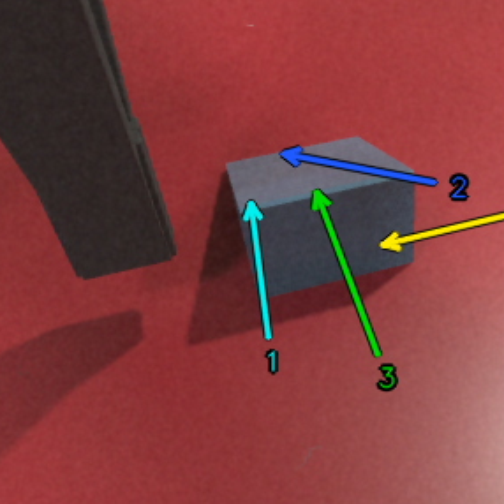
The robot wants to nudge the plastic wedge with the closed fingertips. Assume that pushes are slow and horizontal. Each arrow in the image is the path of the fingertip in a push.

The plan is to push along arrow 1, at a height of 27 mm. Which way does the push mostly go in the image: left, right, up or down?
up

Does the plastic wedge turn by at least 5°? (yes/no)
yes
